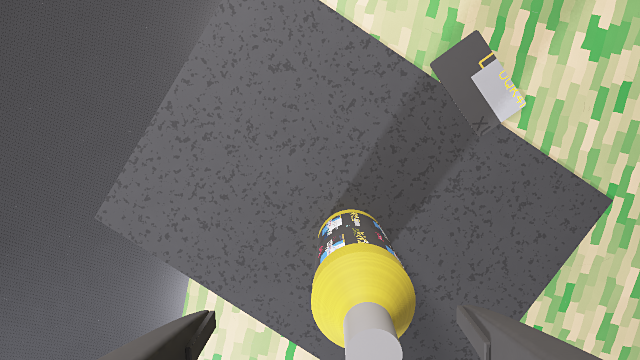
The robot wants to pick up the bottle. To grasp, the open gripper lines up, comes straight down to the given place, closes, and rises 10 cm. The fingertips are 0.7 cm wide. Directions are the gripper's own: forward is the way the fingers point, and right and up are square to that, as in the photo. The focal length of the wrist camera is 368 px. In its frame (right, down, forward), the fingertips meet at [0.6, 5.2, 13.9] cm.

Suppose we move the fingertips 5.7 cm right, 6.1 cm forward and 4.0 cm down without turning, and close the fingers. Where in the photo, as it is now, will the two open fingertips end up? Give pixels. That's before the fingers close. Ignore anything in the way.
[355, 330] and [521, 327]

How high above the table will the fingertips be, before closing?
16.8 cm

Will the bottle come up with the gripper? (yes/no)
no
